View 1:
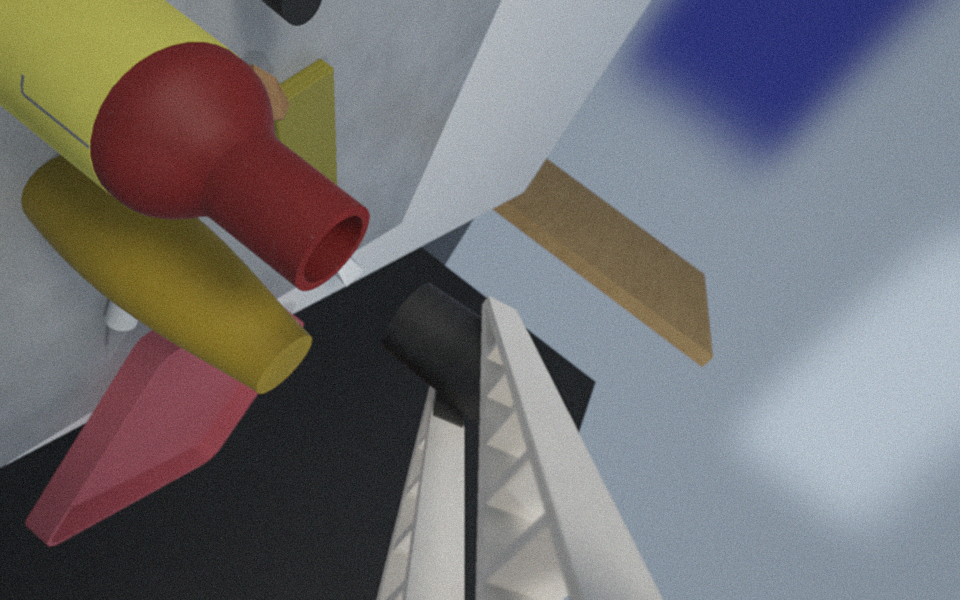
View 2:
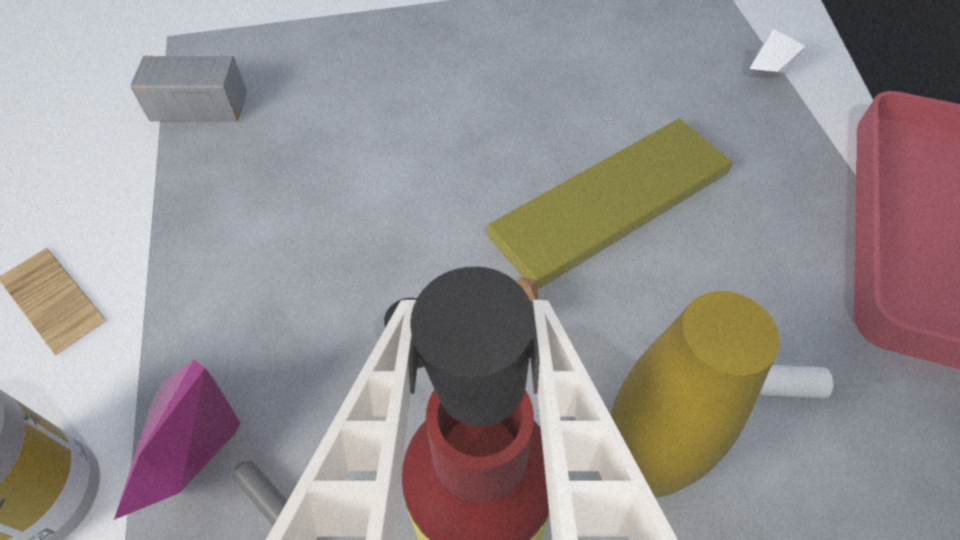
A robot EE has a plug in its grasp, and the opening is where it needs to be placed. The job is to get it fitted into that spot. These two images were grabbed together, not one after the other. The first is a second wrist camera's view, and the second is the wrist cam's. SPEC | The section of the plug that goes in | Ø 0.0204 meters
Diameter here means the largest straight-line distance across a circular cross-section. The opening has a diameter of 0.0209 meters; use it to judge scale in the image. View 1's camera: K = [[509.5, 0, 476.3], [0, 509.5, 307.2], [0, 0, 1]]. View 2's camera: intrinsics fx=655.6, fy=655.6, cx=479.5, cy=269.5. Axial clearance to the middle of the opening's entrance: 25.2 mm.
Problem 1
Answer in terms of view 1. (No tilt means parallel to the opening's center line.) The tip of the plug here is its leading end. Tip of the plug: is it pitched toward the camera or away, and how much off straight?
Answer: Away, 3°

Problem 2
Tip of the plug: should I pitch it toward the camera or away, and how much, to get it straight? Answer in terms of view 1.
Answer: Toward, 3°

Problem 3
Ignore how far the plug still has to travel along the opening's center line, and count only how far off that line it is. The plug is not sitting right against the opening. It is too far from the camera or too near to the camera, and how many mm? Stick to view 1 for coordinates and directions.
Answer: Too near to the camera, by 2.0 mm.

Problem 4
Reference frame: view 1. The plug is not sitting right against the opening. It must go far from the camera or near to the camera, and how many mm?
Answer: Far from the camera, by 2.0 mm.

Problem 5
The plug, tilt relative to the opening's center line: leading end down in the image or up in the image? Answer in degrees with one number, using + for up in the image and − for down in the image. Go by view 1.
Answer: -2

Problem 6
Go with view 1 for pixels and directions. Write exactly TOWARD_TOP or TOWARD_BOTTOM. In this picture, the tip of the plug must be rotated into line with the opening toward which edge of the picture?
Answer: TOWARD_TOP

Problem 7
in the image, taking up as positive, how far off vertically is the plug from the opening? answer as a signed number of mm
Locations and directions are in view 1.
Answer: -1.6 mm

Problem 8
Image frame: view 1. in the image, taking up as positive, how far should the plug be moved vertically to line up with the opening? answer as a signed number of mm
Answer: +1.6 mm
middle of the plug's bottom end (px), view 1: [407, 314]
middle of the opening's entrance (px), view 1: [334, 249]
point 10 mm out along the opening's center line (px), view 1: [364, 273]
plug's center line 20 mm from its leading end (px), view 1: [472, 363]
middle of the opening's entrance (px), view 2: [479, 414]
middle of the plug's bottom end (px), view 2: [480, 381]
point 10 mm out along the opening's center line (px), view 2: [479, 398]
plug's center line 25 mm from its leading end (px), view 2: [473, 328]
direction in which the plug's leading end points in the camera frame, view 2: [0.06, 0.52, 0.85]
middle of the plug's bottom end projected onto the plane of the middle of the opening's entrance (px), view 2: [480, 424]
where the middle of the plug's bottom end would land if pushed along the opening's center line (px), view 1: [328, 252]
